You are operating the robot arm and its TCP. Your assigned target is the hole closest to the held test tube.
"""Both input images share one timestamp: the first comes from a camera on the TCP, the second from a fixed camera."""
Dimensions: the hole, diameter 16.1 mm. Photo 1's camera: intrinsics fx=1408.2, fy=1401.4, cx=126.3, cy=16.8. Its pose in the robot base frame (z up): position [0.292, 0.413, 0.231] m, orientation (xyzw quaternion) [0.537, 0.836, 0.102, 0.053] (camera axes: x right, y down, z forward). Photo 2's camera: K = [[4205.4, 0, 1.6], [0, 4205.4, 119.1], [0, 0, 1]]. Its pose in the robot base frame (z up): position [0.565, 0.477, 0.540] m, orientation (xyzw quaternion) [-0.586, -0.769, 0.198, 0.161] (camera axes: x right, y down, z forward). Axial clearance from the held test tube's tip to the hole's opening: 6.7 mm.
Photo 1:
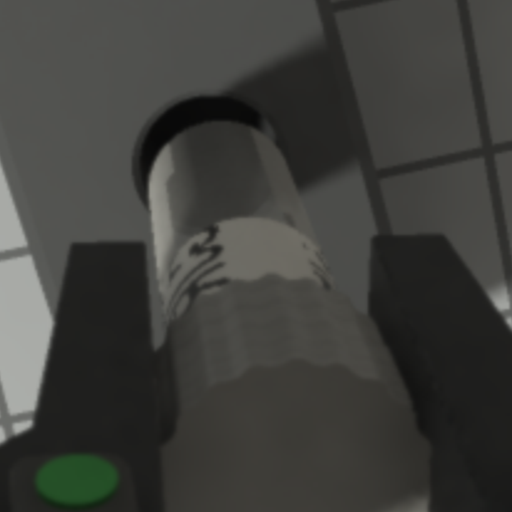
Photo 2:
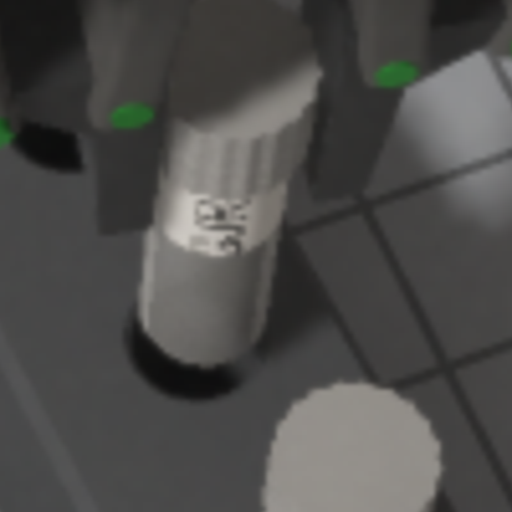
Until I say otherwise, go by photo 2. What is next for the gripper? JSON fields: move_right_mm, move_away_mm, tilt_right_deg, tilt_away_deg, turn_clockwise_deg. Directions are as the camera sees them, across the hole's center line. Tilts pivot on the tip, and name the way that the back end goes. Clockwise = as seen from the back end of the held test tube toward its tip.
{"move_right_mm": -0.4, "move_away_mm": -0.1, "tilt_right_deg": 0, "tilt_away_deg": 0, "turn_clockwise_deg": 0}
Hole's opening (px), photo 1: x=210, y=164
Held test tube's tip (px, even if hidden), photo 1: x=219, y=185
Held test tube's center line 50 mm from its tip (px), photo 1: x=277, y=416
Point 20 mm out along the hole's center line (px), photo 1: x=226, y=230
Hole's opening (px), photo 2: x=196, y=337
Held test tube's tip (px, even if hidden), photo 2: x=202, y=312
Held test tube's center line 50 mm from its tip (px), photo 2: x=228, y=107
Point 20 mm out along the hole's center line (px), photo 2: x=206, y=261
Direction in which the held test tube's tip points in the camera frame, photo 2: [-0.02, 0.49, 0.87]
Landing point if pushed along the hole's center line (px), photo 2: x=199, y=337
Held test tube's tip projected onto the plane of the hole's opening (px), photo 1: x=213, y=164
